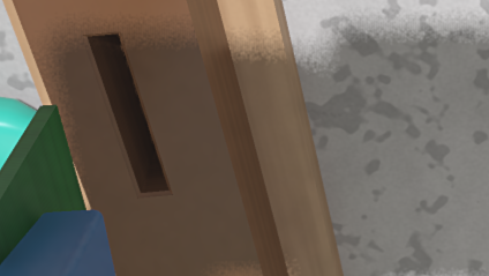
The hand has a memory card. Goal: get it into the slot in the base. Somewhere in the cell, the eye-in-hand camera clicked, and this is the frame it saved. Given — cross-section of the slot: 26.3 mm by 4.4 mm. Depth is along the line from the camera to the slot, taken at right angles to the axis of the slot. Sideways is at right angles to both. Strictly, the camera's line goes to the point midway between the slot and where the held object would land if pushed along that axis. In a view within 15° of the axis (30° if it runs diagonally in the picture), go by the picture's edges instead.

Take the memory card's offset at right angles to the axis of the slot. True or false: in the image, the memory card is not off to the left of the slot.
False
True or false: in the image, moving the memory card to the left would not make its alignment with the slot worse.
False
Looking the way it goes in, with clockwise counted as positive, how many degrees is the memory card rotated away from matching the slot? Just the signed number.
+3
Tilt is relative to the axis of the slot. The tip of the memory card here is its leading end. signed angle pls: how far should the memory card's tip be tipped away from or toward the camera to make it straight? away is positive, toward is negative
-4°
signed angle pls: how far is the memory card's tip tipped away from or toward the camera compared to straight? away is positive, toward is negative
+4°
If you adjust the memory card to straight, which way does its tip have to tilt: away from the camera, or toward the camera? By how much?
Toward the camera, 4 degrees
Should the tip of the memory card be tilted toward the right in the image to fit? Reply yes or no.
no
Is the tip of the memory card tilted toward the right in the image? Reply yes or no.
yes
